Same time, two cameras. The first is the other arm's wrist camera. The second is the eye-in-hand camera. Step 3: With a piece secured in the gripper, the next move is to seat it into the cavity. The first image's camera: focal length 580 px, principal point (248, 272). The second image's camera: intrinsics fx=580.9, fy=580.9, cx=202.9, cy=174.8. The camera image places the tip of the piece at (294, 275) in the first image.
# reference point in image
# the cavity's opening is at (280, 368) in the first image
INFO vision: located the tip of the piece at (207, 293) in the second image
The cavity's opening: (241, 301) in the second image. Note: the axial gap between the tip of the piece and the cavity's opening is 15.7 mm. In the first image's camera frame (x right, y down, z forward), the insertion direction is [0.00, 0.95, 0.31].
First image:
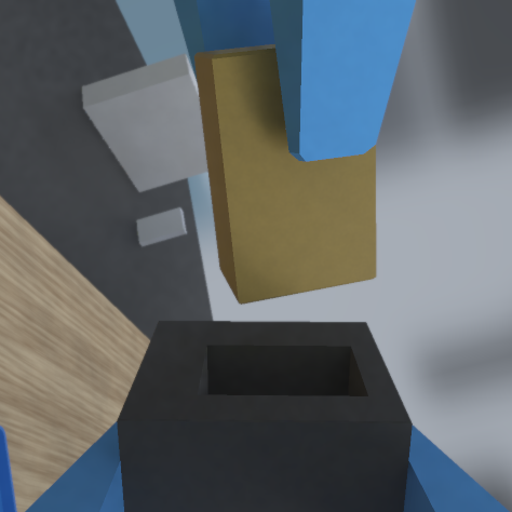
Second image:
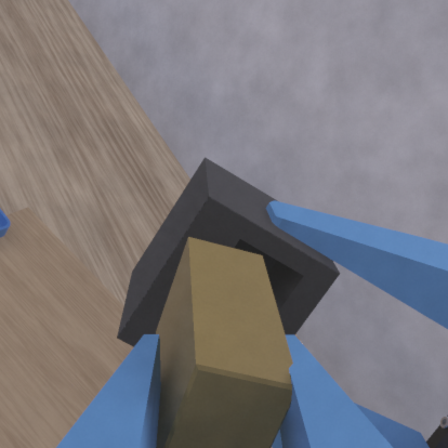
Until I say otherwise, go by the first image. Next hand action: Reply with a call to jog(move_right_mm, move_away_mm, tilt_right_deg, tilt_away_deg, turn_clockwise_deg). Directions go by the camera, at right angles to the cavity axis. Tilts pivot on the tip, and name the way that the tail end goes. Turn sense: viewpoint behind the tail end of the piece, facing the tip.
jog(-2.6, -14.8, 5, 6, 15)
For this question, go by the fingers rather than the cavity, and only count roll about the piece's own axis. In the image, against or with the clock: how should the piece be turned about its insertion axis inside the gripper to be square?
against the clock
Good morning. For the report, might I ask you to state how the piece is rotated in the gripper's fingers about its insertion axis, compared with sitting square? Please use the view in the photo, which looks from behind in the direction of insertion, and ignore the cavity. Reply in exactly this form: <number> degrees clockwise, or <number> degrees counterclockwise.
17.5 degrees clockwise
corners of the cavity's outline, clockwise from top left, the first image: (207, 345), (350, 346), (368, 396), (197, 394)
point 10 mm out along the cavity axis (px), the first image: (281, 324)
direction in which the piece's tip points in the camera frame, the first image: [0.09, 0.92, 0.39]
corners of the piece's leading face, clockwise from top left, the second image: (190, 238), (258, 255), (223, 344), (158, 329)
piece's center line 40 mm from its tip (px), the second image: (219, 406)
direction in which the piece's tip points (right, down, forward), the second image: [-0.05, -0.38, 0.92]
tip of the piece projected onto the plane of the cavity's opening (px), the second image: (206, 268)
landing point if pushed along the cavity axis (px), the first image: (292, 339)
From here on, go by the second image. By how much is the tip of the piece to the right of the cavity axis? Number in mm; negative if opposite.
-9.2
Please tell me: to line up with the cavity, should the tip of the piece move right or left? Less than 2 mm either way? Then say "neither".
right
